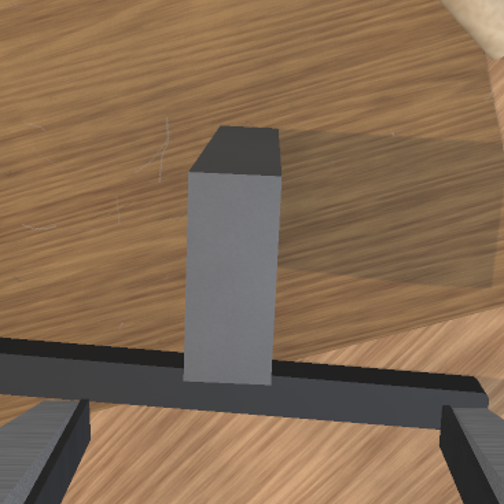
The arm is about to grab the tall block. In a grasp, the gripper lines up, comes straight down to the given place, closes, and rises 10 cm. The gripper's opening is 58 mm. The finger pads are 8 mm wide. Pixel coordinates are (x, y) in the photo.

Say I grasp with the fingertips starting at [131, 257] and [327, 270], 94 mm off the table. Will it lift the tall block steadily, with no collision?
Yes.
